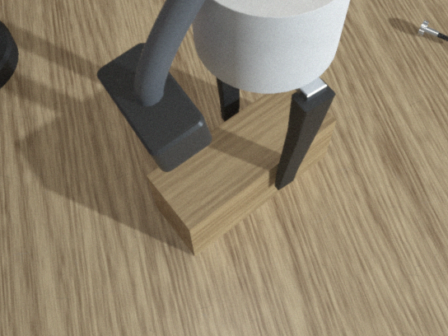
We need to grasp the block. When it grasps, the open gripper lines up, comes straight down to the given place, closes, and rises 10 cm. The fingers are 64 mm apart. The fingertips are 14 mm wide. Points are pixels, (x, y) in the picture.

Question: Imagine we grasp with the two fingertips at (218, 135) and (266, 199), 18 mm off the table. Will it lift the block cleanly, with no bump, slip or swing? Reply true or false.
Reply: true
